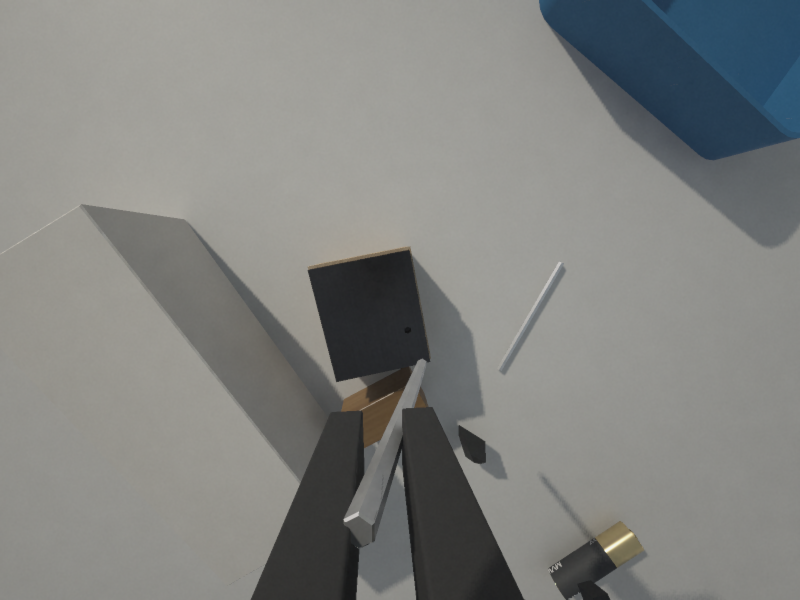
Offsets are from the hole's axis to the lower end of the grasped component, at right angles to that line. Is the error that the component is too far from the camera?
Yes

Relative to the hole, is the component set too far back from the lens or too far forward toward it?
Too far back from the lens, 1 mm.

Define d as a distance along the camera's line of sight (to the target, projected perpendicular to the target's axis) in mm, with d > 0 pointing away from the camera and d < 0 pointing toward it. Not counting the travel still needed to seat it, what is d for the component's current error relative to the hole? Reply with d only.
1

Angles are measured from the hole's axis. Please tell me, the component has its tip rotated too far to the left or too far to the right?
Too far to the right.

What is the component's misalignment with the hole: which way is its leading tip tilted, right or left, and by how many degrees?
Right, 8 degrees

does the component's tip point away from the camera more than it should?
yes

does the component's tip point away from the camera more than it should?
yes

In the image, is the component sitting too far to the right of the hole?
Yes
